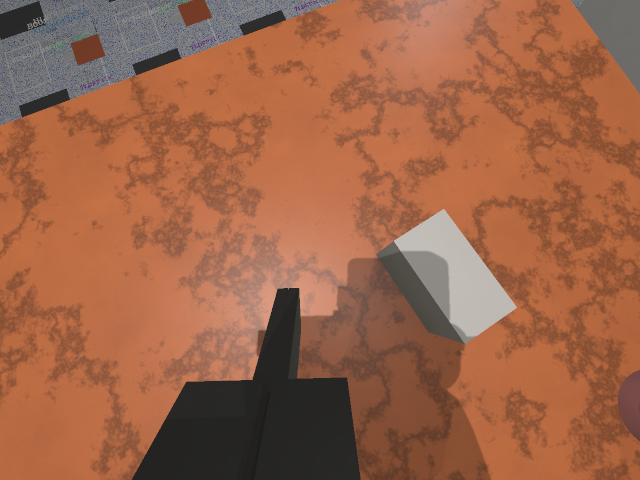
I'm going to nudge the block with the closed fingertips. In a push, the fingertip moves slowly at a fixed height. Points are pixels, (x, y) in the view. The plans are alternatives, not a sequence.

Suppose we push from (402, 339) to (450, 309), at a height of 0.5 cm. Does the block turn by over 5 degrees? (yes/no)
yes

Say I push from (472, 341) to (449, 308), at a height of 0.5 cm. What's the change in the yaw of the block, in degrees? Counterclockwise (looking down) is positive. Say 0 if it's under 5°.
0

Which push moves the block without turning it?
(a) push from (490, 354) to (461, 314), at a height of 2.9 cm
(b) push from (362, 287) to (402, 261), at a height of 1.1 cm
(a)

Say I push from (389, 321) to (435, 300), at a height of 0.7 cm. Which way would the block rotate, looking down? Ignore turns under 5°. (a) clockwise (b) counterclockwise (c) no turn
b

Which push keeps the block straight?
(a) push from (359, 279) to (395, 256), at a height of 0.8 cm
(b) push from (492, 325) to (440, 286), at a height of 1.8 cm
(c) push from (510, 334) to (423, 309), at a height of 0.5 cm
(b)

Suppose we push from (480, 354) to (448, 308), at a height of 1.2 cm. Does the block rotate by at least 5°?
No.
